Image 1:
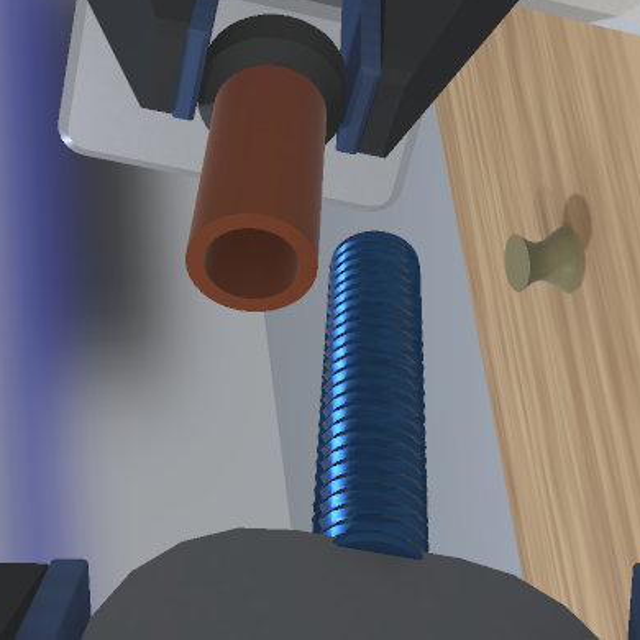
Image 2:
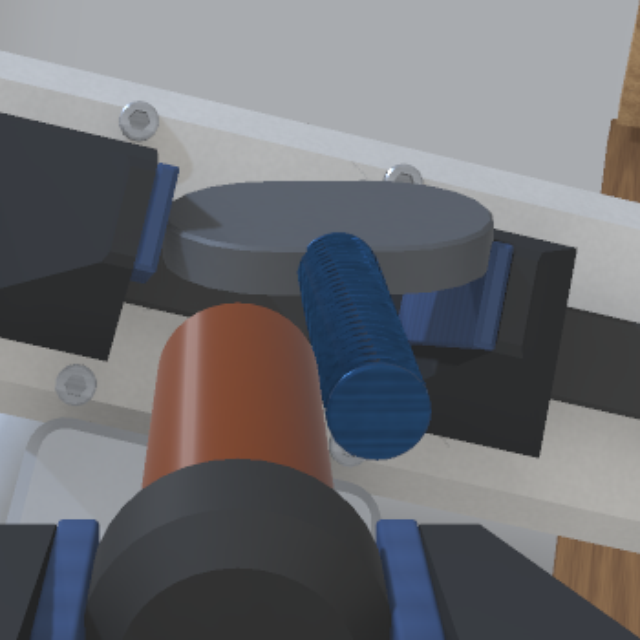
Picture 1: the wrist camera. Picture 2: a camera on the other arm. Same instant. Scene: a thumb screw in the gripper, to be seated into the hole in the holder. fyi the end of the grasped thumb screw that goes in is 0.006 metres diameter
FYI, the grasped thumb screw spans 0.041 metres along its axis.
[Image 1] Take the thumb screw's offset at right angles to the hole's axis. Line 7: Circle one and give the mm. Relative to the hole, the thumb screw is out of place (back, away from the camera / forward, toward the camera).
Forward, toward the camera, 1 mm
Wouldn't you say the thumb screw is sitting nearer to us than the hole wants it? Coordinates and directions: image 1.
Yes
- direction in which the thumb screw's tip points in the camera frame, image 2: [0.02, 0.24, -0.97]
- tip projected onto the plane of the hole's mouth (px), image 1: [375, 261]
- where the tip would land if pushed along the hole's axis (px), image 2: [379, 416]
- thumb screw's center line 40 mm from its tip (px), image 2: [318, 204]
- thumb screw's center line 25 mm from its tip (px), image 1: [368, 600]
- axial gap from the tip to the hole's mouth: 0 mm
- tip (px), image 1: [375, 263]
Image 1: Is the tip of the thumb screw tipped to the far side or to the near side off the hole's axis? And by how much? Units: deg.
far side, 2 deg
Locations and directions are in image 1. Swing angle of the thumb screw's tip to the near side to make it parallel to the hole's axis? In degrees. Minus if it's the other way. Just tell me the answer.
2
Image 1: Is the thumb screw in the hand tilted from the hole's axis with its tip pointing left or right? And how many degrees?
right, 1 deg
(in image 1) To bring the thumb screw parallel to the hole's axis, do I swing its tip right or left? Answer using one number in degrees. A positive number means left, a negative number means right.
1
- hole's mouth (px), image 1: [251, 264]
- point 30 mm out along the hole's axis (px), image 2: [237, 202]
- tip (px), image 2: [379, 414]
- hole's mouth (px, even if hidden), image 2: [237, 377]
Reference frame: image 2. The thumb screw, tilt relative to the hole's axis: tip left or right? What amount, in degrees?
right, 1 deg
